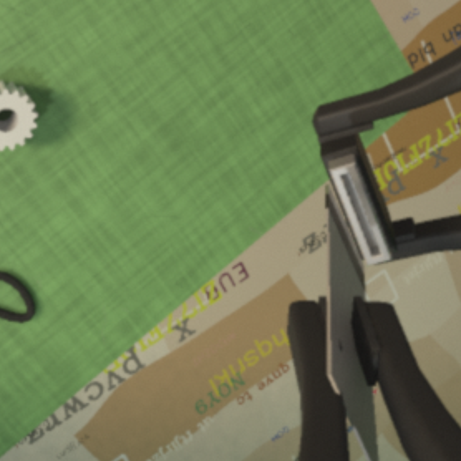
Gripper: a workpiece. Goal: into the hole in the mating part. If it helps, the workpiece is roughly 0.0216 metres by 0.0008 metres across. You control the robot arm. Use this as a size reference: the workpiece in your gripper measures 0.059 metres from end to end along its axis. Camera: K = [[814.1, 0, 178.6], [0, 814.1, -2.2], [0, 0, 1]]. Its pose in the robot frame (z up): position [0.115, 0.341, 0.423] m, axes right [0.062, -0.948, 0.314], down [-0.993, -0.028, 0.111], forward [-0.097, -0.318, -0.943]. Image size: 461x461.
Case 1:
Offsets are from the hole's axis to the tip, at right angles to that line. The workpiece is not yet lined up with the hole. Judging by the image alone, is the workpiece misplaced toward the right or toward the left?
Toward the left
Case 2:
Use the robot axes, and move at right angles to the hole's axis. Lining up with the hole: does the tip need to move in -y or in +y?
-y
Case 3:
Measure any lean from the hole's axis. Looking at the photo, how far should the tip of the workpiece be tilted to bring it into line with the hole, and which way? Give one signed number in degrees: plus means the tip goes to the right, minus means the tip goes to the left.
-2°
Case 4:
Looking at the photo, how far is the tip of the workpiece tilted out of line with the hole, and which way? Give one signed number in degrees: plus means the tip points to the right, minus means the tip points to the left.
2°
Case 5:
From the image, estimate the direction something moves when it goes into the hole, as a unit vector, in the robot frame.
[0.18, -0.43, -0.89]
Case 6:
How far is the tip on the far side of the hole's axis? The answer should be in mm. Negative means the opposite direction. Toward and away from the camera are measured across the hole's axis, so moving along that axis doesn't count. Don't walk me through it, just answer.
-4.9
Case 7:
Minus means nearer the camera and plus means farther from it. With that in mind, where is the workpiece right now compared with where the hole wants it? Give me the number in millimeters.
-4.9 mm
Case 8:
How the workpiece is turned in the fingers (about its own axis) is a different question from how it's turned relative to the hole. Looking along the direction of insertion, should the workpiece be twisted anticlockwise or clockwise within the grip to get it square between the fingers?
clockwise
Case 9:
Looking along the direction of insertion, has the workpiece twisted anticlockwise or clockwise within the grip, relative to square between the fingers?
anticlockwise
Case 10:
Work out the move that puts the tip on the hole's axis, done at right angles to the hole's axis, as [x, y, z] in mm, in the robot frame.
[-3.9, -4.8, 1.5]
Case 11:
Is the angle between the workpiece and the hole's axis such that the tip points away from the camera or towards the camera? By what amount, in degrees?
Towards, 1°
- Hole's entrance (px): (361, 215)
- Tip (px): (344, 225)
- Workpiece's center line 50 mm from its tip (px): (352, 389)
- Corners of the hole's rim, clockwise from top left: (340, 175), (349, 173), (381, 255), (372, 257)
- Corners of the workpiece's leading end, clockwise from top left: (325, 185), (328, 184), (363, 264), (360, 265)
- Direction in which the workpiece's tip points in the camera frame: [0.17, -0.28, 0.94]
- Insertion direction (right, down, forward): [0.14, -0.27, 0.95]
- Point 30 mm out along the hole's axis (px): (372, 292)
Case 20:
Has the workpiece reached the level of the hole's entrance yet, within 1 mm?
No
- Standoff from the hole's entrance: 11.9 mm
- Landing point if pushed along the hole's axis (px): (341, 198)
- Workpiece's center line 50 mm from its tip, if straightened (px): (362, 385)
